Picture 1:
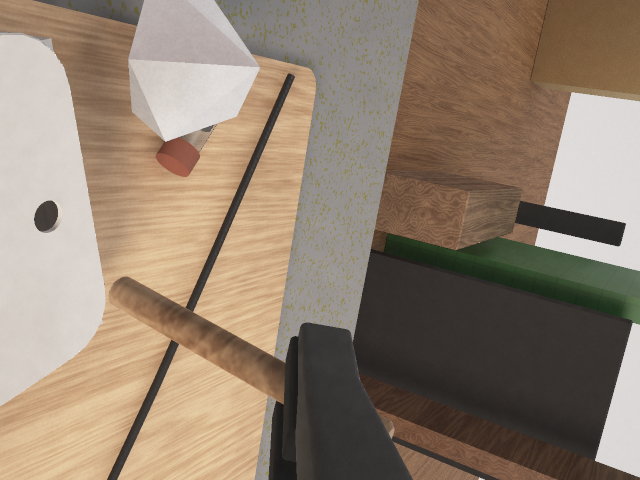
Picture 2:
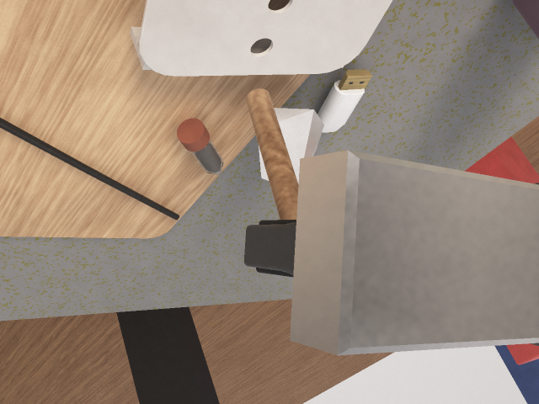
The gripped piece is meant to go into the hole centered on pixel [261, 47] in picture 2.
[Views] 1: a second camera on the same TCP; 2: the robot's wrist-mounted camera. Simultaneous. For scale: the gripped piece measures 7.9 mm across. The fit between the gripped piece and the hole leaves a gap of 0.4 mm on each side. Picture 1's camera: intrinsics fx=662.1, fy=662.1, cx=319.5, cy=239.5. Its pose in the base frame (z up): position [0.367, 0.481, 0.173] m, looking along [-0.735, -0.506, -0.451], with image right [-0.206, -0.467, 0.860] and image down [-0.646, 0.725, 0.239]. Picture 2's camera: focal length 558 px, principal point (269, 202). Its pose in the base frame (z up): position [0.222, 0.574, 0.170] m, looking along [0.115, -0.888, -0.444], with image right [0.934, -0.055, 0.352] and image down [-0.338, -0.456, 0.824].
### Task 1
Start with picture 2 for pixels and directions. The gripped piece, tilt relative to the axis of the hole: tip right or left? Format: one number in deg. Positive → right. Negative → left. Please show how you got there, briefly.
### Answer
Tip at (256, 95)
30 mm back along its center line: (279, 168)
If it were straight, that would be at (291, 169)
The difference has a component of 10.1 px left
At about 3.37 px/mm, that's 10.1 / 3.37 = 3.0 mm
Its rear end leans asin(3.0 / 30) = 6° that way, so its tip points right
Answer: +6

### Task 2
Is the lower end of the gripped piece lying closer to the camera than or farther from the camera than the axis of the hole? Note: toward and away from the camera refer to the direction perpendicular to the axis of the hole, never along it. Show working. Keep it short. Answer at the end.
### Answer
Picture 2: tip at (256, 95), hole at (261, 47)
Picture 1: tip at (117, 289), hole at (48, 216)
Let g be the gap along the axis, d the offset away from picture 2's camera, and s the offset to the right in picture 2
s ≈ -8.4 mm
In picture 2 it looks 12.5 mm out along the axis: 0.76 g + 0.65 d + 0.02 s = 12.5
In picture 1 it looks 11.6 mm across the axis (down is positive): -0.96 d - 0.27 s = 11.6
Solving: g = 25.0 mm, d = -9.7 mm
Answer: closer

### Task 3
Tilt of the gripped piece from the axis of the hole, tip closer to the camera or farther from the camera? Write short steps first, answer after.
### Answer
If it were straight, the gripped piece would be seen about 53° from end-on
It's seen about 47° from end-on
Its rear end leans 53 - 47 = 6° closer to the camera, so its tip points farther from the camera
Answer: farther
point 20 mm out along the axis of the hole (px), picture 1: (104, 235)
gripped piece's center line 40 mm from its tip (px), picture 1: (247, 362)
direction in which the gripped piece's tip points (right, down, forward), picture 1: [-0.84, -0.37, 0.40]
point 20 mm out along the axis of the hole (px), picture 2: (282, 88)
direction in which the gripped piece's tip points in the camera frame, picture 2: [-0.23, -0.82, 0.53]
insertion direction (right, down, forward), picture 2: [-0.35, -0.82, 0.44]
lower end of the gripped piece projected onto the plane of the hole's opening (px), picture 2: (232, 41)
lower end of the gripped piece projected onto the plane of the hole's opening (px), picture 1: (49, 263)

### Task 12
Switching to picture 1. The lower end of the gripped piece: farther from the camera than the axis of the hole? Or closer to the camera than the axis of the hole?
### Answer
farther

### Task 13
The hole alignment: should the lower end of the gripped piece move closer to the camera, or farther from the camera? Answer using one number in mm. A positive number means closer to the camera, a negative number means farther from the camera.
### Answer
+6.0
